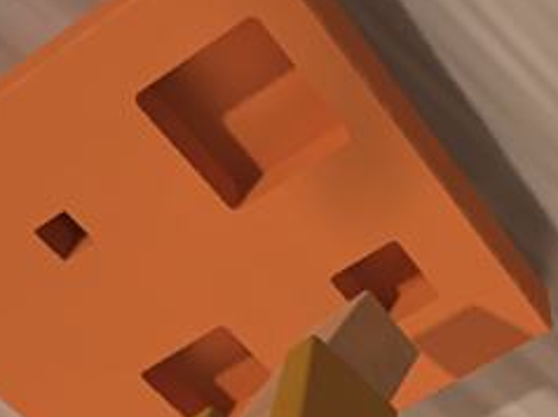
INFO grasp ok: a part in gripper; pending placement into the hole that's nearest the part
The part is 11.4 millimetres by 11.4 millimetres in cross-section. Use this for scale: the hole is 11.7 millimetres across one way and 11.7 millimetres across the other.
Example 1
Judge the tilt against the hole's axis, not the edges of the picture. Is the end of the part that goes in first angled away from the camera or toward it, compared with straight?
away
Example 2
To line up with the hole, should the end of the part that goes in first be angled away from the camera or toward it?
toward
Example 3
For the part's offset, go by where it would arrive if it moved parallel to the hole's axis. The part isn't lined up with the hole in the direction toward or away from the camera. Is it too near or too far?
Too far
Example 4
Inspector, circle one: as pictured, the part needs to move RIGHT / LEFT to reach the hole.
Right
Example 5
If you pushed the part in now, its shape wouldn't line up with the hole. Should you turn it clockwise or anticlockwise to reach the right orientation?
Turn it clockwise.
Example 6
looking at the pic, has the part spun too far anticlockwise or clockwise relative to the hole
anticlockwise
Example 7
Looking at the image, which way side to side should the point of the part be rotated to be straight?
Left
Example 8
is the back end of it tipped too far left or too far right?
left
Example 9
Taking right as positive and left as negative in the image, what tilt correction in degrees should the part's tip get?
-15°
